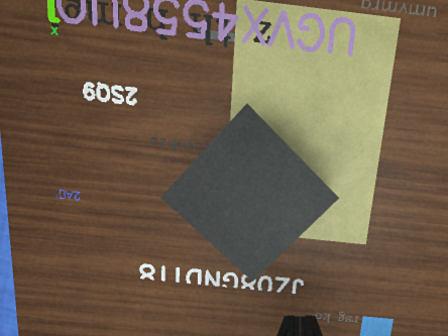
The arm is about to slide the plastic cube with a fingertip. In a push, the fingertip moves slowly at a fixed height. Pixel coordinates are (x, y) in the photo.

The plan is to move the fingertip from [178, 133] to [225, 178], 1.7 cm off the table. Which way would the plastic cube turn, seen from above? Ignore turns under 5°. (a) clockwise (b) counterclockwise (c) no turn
b
